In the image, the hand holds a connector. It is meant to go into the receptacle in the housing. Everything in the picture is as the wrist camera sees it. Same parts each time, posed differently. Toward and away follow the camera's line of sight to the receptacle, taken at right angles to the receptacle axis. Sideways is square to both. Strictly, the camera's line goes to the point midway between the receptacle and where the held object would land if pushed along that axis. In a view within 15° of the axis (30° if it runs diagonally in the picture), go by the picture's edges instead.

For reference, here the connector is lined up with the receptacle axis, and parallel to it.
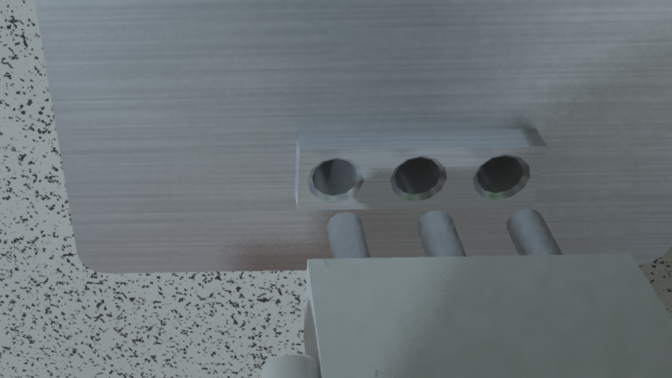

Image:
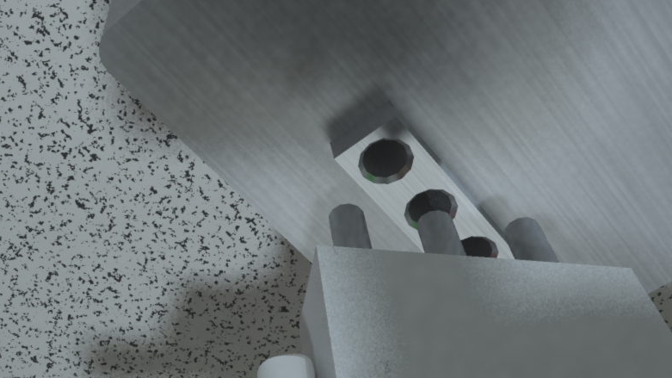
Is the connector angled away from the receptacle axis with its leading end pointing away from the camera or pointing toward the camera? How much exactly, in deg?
2 degrees toward

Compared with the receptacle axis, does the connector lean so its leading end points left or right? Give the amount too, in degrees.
2 degrees right

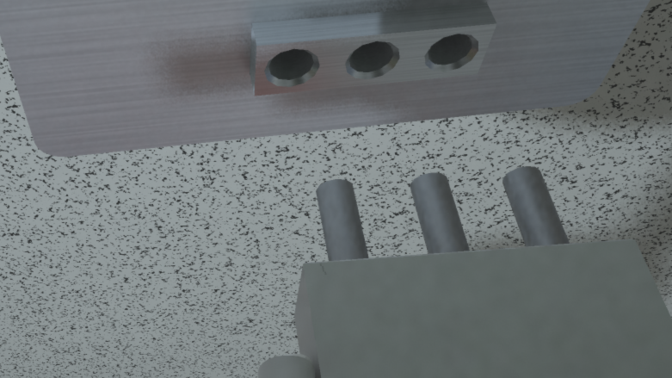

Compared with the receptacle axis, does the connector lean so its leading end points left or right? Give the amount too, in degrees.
2 degrees right

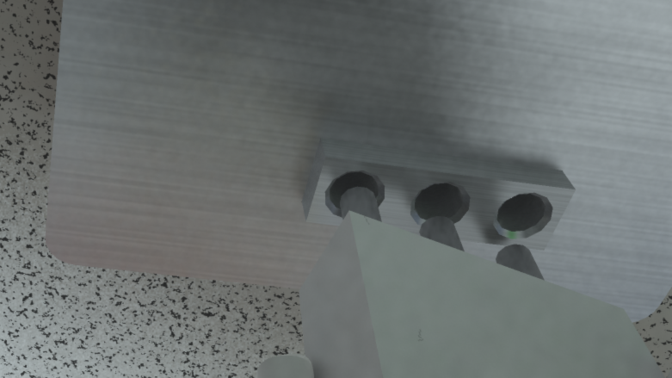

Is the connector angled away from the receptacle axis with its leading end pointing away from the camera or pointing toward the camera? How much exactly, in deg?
3 degrees away

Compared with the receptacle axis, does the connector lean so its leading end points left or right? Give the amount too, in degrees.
2 degrees right

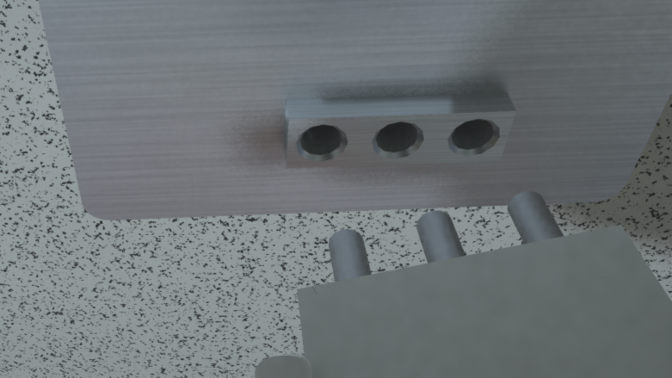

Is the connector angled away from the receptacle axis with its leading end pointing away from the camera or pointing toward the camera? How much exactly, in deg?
10 degrees away
